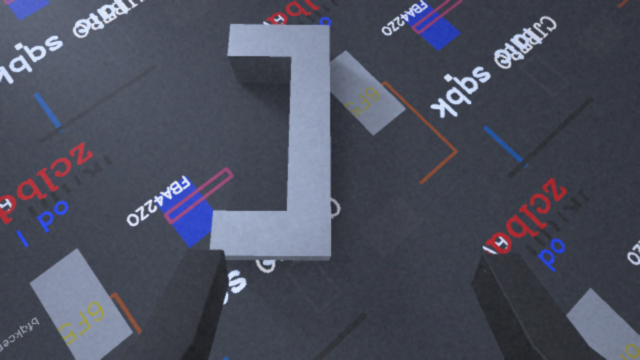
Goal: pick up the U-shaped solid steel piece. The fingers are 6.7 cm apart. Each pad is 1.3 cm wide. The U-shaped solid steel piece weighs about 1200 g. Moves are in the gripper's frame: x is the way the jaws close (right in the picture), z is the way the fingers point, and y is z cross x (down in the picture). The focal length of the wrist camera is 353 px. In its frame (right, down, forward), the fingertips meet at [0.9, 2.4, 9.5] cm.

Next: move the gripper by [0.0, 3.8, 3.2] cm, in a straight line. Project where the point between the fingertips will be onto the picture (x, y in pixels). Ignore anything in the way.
[339, 275]

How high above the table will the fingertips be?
6.8 cm

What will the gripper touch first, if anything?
Nothing
